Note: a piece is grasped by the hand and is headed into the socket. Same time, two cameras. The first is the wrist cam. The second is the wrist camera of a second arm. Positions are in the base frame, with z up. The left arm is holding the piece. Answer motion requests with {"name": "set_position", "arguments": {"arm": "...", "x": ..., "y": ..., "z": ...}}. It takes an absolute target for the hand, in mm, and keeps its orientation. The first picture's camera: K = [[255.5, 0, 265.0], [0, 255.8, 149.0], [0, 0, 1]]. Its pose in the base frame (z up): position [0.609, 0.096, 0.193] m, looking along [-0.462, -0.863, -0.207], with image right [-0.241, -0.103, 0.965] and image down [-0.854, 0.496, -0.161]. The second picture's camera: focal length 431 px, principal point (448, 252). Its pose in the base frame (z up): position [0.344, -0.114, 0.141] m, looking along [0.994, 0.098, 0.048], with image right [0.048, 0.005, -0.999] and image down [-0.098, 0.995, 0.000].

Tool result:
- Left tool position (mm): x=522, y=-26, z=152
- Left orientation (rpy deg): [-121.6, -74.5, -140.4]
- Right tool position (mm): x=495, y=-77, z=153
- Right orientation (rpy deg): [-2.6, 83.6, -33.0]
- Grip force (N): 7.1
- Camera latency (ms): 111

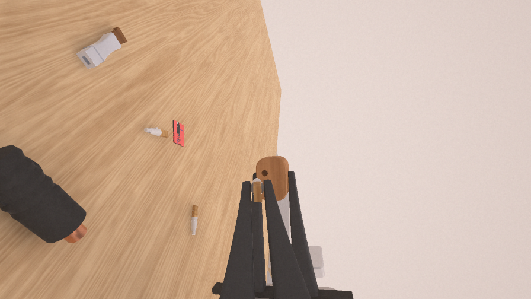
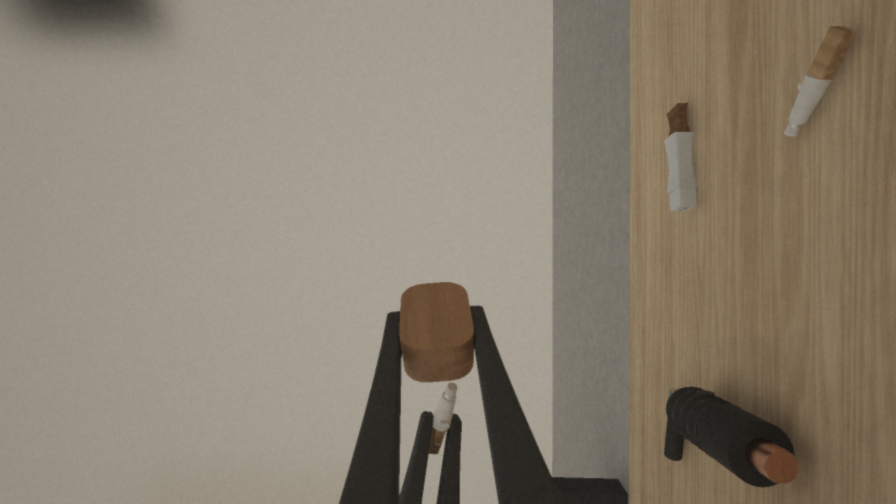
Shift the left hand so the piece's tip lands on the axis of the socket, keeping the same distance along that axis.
{"name": "set_position", "arguments": {"arm": "left", "x": 524, "y": -27, "z": 152}}
